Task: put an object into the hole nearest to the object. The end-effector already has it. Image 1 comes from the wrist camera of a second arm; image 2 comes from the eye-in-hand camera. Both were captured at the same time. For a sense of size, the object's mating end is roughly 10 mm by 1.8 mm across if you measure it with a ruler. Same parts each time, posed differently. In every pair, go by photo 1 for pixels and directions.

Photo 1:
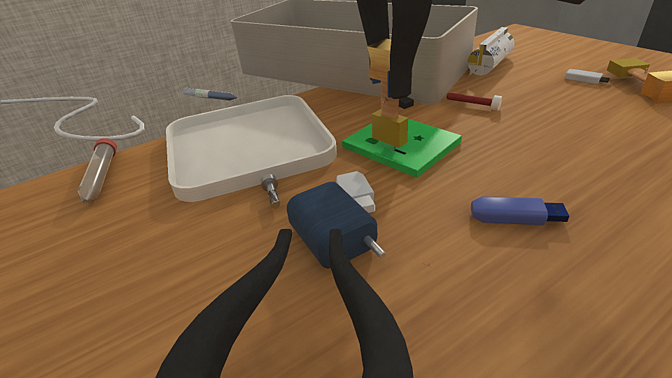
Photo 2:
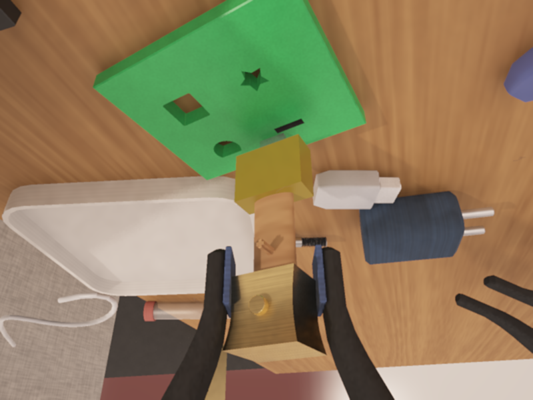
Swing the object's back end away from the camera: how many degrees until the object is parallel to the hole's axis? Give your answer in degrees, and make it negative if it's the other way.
0
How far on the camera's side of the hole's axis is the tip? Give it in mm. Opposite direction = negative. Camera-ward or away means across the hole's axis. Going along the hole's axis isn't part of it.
-3.1
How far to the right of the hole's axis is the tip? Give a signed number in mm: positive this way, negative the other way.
-7.4
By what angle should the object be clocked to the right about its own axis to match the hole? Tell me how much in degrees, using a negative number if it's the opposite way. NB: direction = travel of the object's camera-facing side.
1
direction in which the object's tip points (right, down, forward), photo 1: [0.08, 0.80, 0.59]

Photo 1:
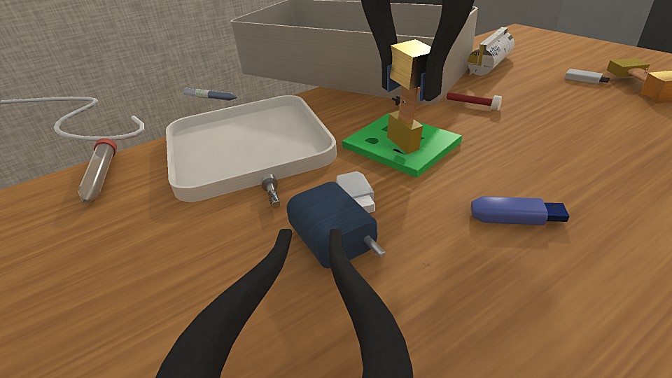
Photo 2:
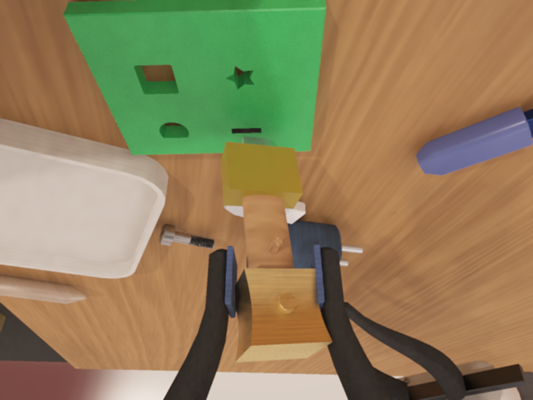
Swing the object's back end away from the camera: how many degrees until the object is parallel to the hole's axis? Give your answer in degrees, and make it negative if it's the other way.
3
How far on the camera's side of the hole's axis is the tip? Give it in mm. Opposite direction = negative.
3.6
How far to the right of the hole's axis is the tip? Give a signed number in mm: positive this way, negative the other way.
1.5
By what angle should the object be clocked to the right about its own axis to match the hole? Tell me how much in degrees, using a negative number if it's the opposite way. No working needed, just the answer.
17
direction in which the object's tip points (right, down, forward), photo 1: [0.01, 0.76, 0.65]

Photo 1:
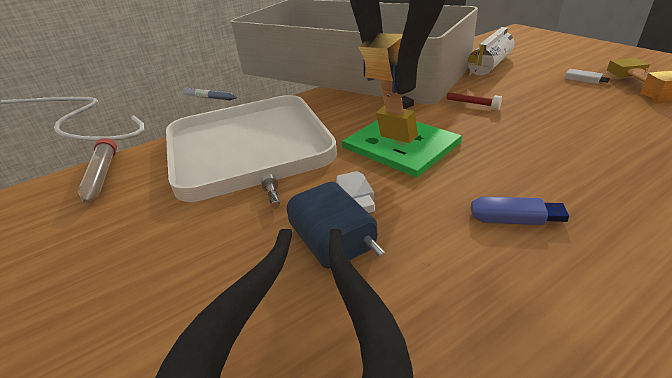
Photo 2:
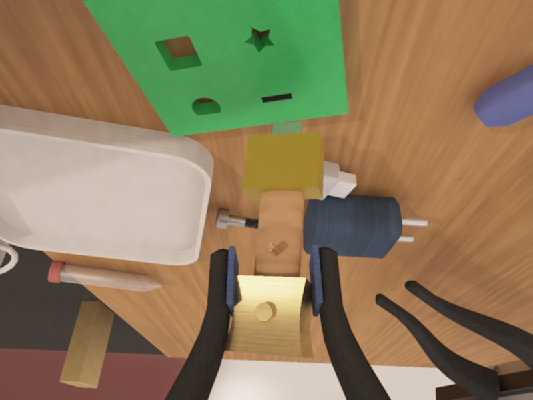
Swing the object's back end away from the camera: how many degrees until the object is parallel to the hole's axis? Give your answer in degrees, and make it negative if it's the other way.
5
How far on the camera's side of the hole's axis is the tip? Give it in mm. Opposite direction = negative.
5.0
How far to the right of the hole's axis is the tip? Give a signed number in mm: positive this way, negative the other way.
0.6
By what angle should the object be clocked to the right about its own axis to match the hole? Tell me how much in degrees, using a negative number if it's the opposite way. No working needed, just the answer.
-2
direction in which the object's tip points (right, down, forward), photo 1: [0.25, 0.74, 0.63]

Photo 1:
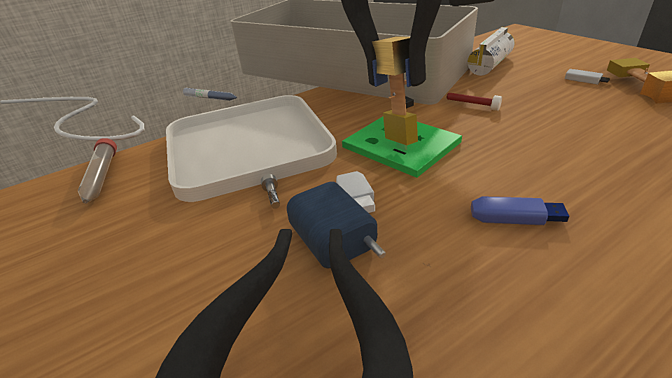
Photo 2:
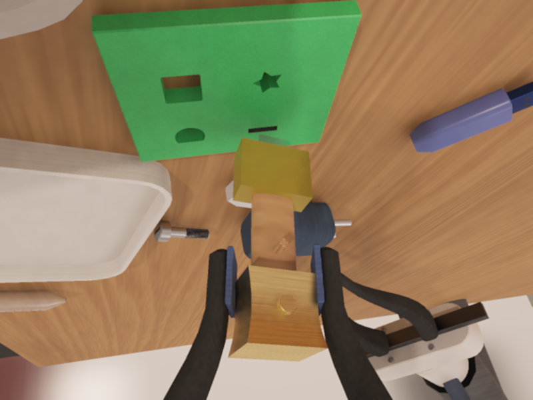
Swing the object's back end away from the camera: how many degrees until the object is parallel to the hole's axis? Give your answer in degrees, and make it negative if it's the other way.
-10
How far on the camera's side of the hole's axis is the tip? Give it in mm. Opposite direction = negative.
2.3
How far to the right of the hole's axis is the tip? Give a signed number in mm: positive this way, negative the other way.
1.6
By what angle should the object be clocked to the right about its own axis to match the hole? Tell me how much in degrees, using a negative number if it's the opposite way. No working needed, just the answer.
15
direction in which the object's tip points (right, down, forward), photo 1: [0.14, 0.89, 0.43]
